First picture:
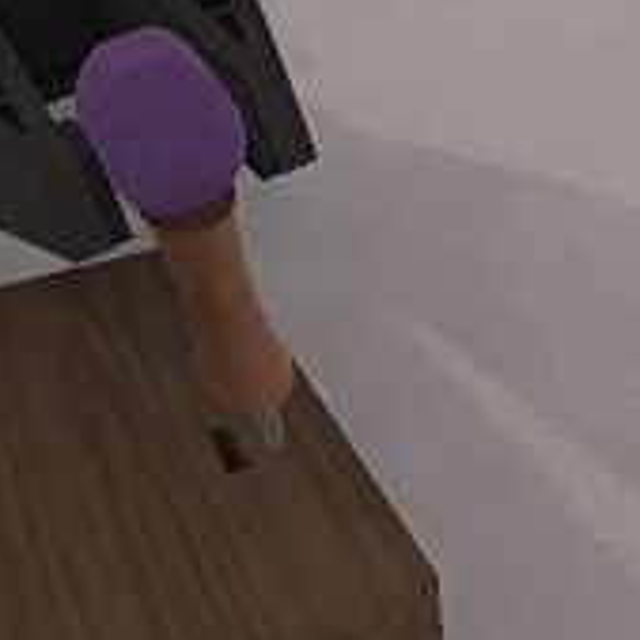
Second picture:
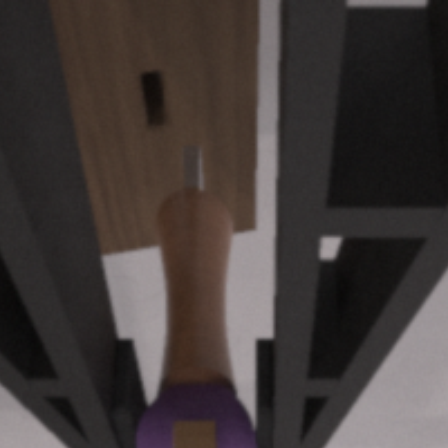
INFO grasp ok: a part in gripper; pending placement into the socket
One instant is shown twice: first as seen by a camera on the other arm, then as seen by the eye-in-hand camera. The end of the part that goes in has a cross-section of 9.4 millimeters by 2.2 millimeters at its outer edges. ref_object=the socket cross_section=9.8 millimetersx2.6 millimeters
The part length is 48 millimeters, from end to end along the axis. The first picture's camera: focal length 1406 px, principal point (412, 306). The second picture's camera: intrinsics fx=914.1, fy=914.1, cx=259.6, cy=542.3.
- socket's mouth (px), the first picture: (227, 446)
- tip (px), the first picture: (267, 428)
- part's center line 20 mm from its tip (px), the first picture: (216, 286)
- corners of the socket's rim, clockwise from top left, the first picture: (206, 427), (226, 422), (250, 465), (228, 471)
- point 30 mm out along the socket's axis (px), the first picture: (190, 220)
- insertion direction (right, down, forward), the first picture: [0.07, 0.86, 0.51]
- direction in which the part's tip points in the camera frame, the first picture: [0.21, 0.80, 0.56]
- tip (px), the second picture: (193, 167)
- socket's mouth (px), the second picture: (154, 102)
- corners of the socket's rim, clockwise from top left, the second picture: (140, 75), (161, 72), (168, 127), (148, 130)
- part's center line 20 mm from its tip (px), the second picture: (196, 308)
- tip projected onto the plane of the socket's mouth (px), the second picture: (186, 132)
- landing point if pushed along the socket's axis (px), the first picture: (272, 466)
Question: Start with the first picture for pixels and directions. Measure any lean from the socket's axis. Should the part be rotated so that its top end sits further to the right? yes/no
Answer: yes
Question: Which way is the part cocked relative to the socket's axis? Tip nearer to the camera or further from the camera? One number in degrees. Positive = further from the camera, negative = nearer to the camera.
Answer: 3
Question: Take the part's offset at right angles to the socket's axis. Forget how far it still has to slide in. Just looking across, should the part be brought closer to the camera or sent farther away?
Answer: farther away
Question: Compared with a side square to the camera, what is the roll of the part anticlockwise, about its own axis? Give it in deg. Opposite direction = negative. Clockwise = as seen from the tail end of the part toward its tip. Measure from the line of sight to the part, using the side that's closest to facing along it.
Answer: 6
